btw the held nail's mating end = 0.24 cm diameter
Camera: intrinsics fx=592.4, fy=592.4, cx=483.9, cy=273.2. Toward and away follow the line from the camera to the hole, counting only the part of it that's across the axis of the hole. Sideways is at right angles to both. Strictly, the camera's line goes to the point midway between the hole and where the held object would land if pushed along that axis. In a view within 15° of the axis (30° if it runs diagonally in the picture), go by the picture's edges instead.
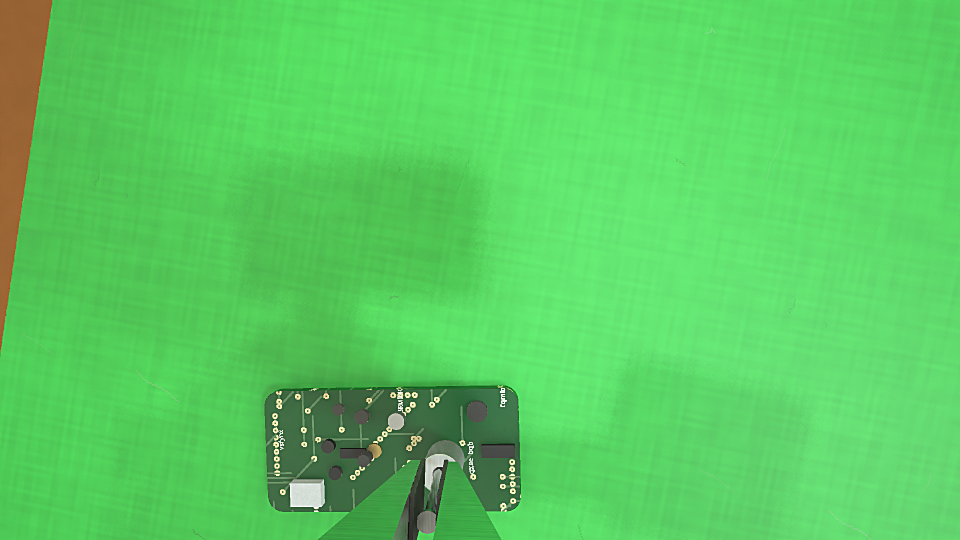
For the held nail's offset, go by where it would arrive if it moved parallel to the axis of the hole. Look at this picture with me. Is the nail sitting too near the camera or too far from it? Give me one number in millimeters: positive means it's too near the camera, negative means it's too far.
+2 mm
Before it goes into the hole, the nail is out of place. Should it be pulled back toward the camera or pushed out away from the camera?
Pushed out
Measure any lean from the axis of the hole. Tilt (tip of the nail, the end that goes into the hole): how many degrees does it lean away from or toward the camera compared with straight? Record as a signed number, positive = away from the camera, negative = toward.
3°
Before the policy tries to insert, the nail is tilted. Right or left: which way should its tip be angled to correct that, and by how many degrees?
Right, 3 degrees
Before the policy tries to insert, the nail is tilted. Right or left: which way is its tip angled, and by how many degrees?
Left, 3 degrees
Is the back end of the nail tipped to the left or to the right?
right
